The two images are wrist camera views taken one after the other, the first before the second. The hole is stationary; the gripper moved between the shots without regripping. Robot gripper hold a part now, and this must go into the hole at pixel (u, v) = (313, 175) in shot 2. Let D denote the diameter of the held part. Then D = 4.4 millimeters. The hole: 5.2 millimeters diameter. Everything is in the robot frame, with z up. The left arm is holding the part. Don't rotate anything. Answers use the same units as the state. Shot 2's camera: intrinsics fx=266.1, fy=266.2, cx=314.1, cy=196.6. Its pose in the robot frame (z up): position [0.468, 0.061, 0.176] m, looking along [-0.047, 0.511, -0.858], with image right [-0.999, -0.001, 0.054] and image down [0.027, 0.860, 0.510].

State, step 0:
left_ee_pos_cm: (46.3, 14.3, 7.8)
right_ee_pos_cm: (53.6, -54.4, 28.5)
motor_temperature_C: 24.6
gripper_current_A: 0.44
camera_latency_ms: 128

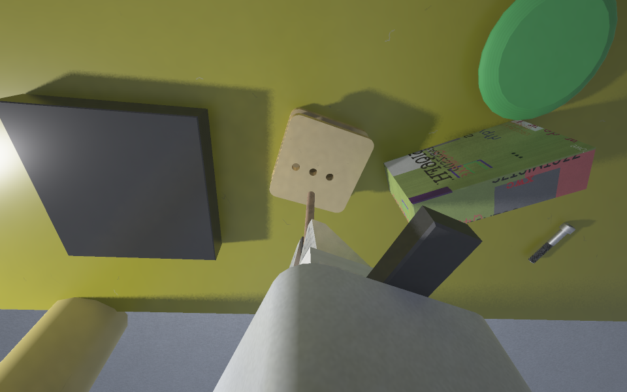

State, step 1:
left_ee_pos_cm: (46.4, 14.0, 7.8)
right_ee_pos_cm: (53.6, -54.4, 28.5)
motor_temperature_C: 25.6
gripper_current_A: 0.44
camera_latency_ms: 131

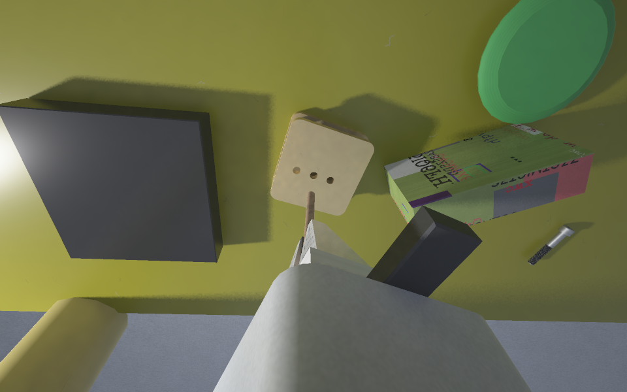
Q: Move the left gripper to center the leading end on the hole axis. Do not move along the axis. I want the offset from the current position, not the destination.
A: (-0.3, -0.1, 0.0)
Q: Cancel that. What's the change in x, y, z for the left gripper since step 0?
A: (0.1, -0.3, 0.0)
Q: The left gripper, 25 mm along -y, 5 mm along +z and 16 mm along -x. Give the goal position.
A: (44.8, 11.5, 8.3)
